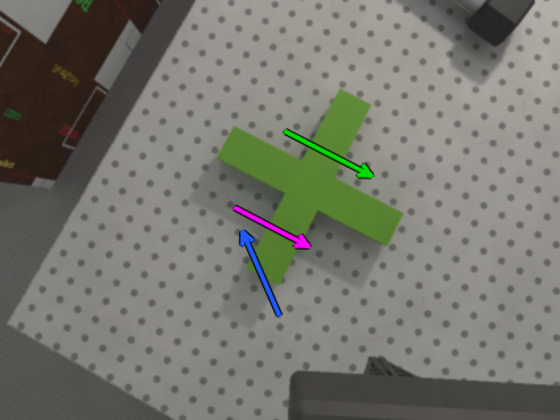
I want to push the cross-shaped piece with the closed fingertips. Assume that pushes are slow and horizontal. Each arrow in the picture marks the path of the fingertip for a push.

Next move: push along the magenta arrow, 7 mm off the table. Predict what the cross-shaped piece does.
It slides, and turns counterclockwise by about 30° (seen from above).
